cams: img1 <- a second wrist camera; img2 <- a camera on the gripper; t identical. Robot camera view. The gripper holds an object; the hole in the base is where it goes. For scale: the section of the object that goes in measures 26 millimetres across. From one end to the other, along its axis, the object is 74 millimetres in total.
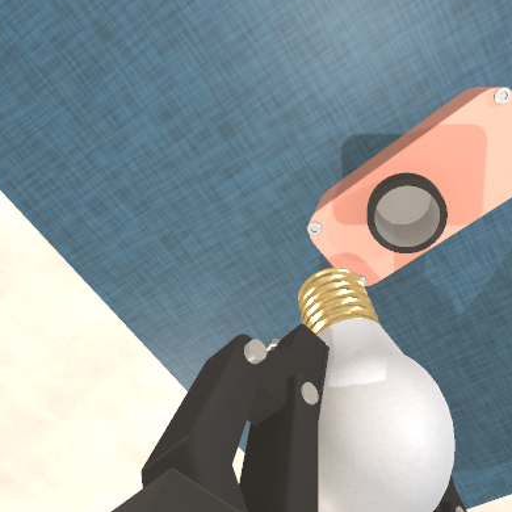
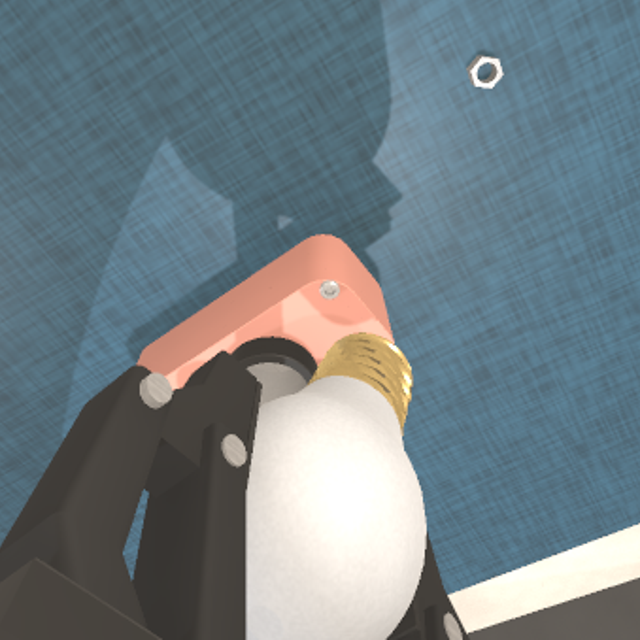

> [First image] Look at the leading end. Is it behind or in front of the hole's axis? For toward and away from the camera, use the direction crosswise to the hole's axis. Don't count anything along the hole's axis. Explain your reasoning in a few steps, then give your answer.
The first image: leading end at [330, 292], hole at [407, 217]
The second image: leading end at [368, 373], hole at [269, 395]
Let g be the gap along the axis, d the offset away from the first image's camera, and s the offset to the right in the first image
s ≈ -28.9 mm
In the first image it looks 21.3 mm out along the axis: 0.35 g + 0.9 d + 0.26 s = 21.3
In the second image it looks -7.4 mm out along the axis: 0.69 g - 0.72 d + 0.05 s = -7.4
Solving: g = 17.6 mm, d = 25.2 mm
Answer: Behind
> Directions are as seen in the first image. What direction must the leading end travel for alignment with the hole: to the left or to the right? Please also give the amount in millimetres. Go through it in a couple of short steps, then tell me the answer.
Leading end at [330, 292], hole at [407, 217]
Gap along the axis ≈ 18.0 mm
Pushed straight in, it lands at [335, 269]
Its miss has a component of 68.9 px to the left
Scale that way ≈ 2.39 px/mm
Offset = 68.9 / 2.39 = 28.8 mm
Answer: Right, 28.8 mm
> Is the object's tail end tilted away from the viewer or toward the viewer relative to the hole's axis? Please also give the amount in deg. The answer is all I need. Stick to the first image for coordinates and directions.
Away, 12°
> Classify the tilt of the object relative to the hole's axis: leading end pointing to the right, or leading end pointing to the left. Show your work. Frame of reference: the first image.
Leading end at [330, 292]
50 mm back along its center line: [368, 420]
If it were straight, that would be at [306, 400]
The difference has a component of 61.5 px to the right
At about 3.86 px/mm, that's 61.5 / 3.86 = 15.9 mm
Its tail end leans asin(15.9 / 50) = 19° that way, so its leading end points to the left
Answer: Left
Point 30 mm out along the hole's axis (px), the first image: [414, 248]
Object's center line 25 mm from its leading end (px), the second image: [346, 425]
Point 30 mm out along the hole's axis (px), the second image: [261, 475]
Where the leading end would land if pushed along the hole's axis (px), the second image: [361, 333]
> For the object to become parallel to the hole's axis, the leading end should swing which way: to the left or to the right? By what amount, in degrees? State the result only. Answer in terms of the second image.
Left, 18°
